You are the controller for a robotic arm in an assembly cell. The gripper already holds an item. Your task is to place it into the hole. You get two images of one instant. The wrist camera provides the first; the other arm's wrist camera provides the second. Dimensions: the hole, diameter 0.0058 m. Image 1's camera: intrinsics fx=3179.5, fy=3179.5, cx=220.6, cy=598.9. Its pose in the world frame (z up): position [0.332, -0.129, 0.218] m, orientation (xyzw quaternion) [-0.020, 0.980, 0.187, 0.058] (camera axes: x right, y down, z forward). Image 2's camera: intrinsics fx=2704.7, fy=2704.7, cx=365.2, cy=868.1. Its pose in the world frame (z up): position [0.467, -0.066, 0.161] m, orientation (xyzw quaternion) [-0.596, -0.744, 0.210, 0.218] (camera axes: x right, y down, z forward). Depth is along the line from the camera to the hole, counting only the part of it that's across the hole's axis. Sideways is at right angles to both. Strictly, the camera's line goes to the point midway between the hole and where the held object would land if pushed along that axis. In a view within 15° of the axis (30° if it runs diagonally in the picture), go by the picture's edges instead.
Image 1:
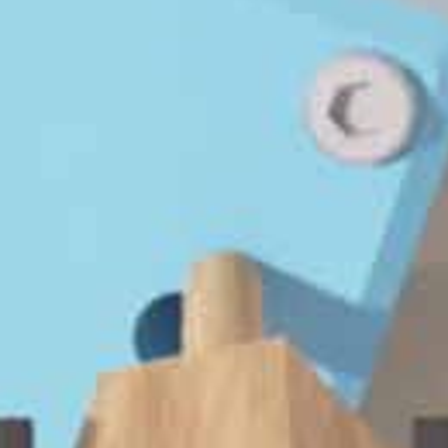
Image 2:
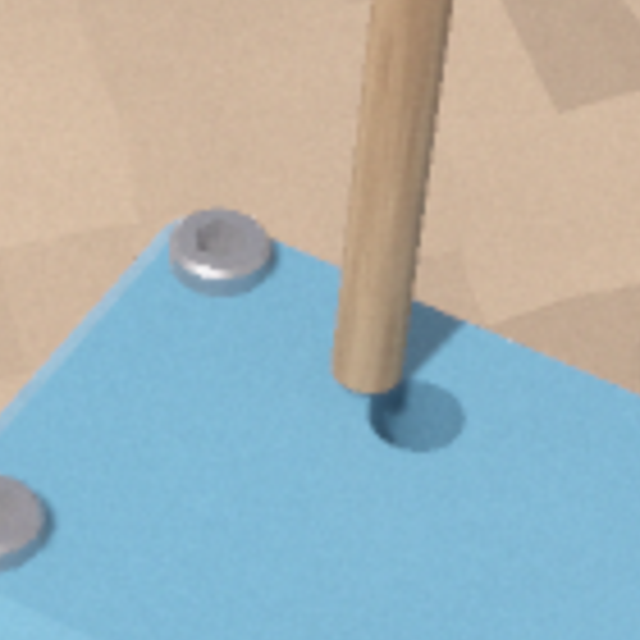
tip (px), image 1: [223, 284]
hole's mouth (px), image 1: [183, 340]
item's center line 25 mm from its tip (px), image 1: [223, 428]
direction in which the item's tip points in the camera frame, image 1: [0.00, -0.37, 0.93]
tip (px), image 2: [365, 373]
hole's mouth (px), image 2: [416, 415]
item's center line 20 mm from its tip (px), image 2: [402, 76]
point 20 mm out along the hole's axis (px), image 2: [449, 147]
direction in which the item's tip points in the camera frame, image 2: [-0.10, 0.66, 0.74]
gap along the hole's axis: 0.4 mm
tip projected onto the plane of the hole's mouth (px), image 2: [365, 378]
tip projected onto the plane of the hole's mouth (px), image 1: [223, 282]
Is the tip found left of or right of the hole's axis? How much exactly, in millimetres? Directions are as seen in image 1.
right, 0.7 mm
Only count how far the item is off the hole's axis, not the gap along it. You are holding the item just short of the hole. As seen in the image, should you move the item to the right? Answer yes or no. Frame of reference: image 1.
No
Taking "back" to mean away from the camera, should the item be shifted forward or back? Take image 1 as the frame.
back
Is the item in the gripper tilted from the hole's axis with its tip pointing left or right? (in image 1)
left
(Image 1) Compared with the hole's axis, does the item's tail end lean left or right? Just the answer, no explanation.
right
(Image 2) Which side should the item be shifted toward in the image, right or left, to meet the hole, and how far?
Right, 3.2 mm
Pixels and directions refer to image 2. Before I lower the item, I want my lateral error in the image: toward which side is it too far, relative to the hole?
The left.
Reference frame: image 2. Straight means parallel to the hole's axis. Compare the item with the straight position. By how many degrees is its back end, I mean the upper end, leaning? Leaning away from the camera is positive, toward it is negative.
+7°
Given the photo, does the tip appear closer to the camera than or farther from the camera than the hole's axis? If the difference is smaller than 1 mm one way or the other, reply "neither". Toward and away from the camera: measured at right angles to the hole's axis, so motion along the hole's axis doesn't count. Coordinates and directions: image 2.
farther
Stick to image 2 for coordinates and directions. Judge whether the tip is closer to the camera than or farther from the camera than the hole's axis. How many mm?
farther, 2.6 mm
